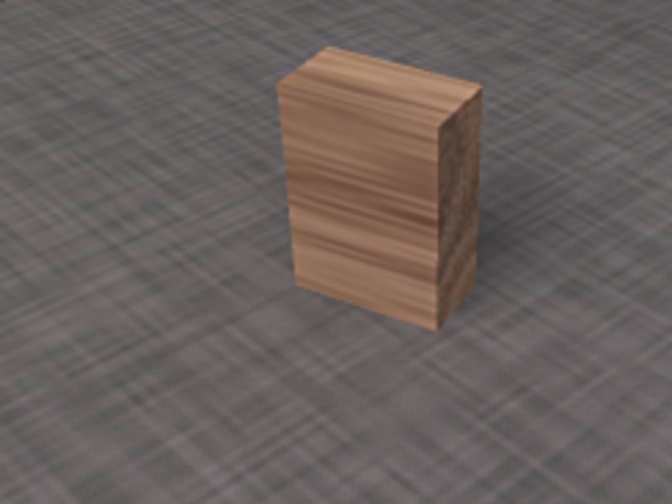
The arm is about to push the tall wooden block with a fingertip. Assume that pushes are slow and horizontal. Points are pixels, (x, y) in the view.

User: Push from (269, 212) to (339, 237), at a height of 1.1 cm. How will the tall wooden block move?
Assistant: It slides along with almost no turn.
